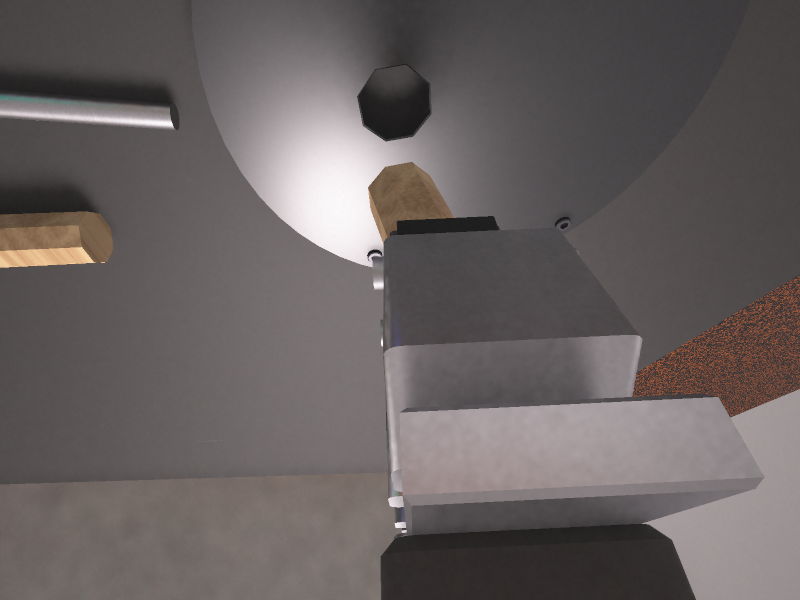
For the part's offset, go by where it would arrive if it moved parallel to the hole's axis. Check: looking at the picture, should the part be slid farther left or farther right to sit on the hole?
Farther right

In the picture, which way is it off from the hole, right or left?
left

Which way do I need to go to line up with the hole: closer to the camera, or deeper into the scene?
Closer to the camera.

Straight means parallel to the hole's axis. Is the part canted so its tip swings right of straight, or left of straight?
Left

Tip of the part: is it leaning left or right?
Left.

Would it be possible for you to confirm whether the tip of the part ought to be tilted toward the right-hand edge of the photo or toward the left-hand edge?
It ought to be tilted toward the right-hand edge.
